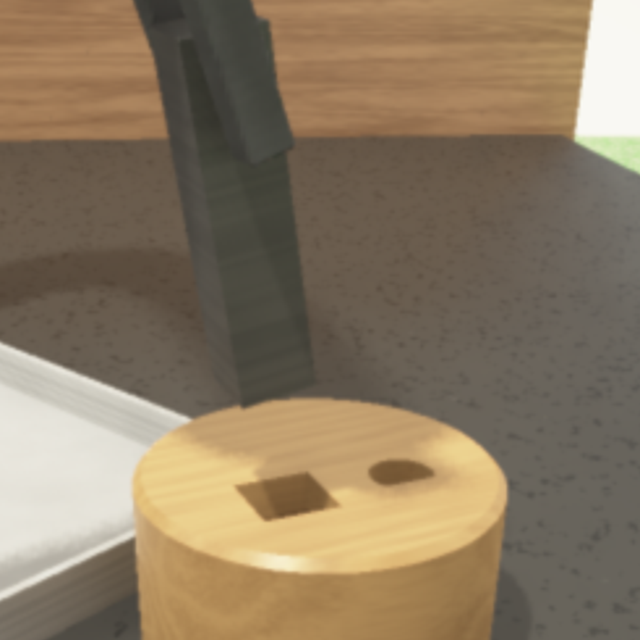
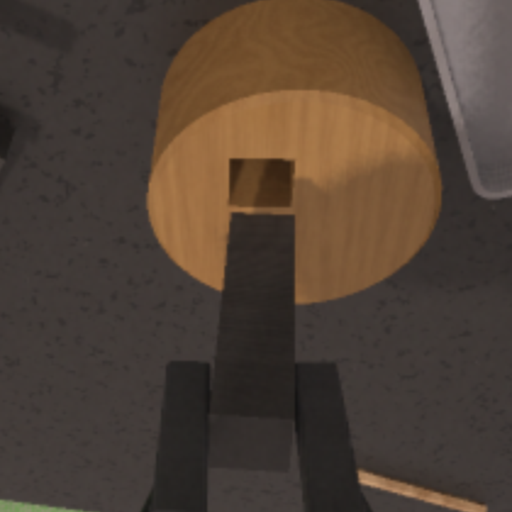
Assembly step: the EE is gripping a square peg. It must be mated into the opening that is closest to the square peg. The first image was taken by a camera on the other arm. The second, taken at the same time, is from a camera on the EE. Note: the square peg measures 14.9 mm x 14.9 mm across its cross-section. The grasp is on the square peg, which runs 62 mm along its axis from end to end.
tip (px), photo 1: (264, 382)
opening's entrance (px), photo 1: (286, 495)
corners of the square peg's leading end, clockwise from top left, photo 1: (213, 378), (284, 356), (316, 385), (243, 409)
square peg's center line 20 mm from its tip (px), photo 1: (248, 280)
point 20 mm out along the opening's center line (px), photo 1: (287, 402)
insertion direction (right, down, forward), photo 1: [-0.02, 0.85, 0.52]
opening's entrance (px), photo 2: (261, 183)
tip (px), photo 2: (261, 239)
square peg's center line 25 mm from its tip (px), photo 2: (257, 309)
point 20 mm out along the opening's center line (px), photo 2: (260, 239)
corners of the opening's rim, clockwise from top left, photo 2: (228, 157), (295, 159), (291, 207), (228, 206)
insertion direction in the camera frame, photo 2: [0.04, -0.78, 0.63]
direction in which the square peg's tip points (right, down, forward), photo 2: [0.08, -0.66, 0.75]
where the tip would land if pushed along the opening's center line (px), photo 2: (261, 169)
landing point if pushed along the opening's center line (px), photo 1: (264, 500)
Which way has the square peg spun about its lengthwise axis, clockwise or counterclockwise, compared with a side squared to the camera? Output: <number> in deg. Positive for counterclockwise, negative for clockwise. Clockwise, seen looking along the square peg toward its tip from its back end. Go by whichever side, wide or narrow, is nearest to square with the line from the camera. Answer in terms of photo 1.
19
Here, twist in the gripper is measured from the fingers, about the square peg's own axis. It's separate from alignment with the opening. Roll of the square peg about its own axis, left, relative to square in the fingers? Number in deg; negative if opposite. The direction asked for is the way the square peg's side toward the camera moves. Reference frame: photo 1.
1
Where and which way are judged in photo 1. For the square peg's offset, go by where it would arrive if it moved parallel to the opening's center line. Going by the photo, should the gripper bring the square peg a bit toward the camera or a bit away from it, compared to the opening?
A bit away from the camera, 1.9 mm.
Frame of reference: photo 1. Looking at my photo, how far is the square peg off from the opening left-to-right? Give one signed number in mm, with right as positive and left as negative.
-4.5 mm
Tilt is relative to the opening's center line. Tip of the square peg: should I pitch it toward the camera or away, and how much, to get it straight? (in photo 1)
Toward, 6°
